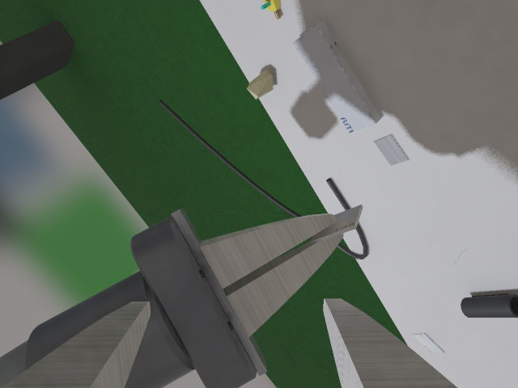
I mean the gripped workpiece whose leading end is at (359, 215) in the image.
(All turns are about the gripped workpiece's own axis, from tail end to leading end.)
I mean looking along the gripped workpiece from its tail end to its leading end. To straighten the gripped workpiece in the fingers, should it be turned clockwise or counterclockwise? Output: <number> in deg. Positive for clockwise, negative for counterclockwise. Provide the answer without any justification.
-12

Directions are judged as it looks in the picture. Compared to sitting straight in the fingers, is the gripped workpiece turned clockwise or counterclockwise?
Counterclockwise
